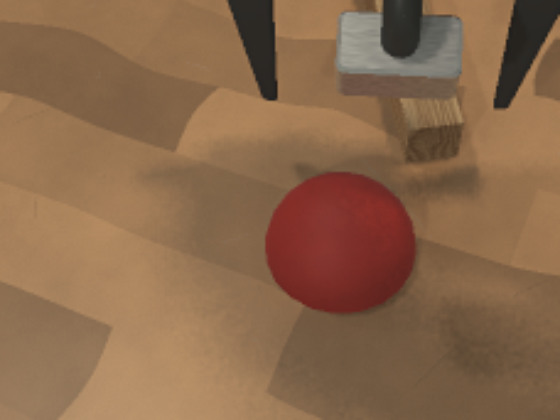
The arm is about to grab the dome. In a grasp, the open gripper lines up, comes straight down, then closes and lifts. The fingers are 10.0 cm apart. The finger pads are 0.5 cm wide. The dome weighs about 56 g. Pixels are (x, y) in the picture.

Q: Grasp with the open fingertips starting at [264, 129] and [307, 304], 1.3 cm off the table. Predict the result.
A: It slips out as the fingers close.
